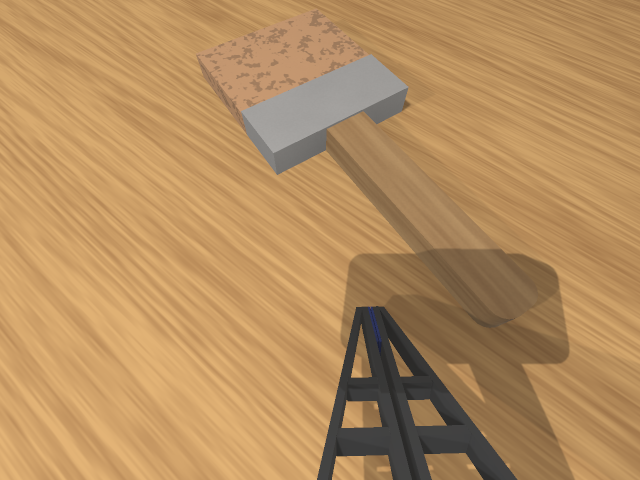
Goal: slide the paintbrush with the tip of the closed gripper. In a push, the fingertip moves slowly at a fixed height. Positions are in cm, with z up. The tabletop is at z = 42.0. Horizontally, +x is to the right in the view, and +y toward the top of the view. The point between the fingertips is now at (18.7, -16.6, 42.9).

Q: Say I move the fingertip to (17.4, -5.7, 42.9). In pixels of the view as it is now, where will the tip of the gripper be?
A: (324, 74)

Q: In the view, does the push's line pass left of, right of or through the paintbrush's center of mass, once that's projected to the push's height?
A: Through it

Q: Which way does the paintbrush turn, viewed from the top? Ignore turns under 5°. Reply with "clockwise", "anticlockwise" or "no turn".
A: no turn

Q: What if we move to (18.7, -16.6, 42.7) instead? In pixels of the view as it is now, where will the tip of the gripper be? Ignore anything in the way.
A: (368, 315)
